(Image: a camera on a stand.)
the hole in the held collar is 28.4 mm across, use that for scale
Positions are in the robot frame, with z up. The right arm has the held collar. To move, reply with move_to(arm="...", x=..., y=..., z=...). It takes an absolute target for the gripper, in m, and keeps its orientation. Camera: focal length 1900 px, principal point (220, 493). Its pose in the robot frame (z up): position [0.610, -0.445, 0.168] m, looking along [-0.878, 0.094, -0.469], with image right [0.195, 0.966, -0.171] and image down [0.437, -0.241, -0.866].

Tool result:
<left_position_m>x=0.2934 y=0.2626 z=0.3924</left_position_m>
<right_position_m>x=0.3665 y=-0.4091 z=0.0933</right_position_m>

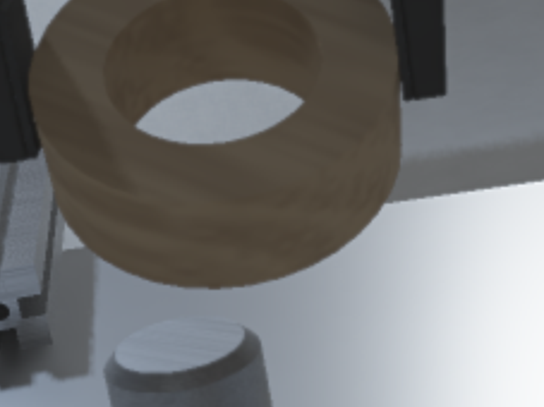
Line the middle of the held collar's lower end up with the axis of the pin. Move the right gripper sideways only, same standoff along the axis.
move_to(arm="right", x=0.3769, y=-0.4214, z=0.0933)
